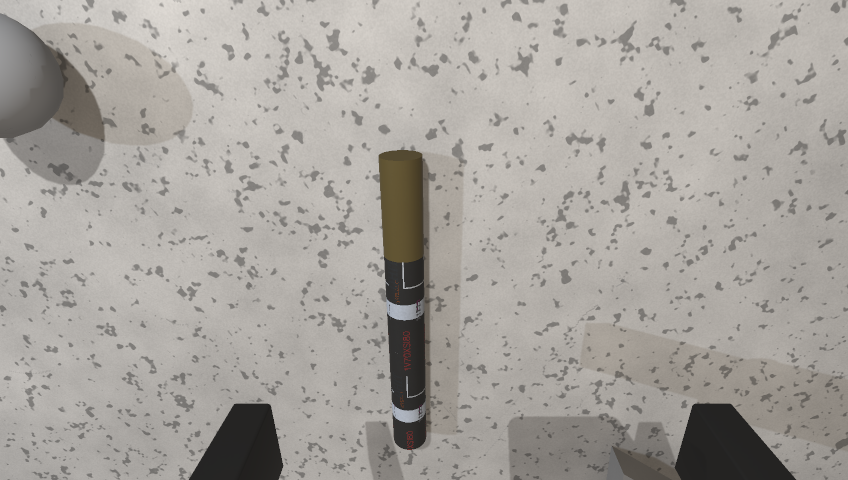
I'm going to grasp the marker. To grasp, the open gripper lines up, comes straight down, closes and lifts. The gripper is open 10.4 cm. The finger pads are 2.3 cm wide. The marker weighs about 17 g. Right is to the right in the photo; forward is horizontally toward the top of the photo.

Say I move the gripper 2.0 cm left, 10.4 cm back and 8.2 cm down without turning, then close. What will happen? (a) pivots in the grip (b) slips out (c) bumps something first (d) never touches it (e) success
d
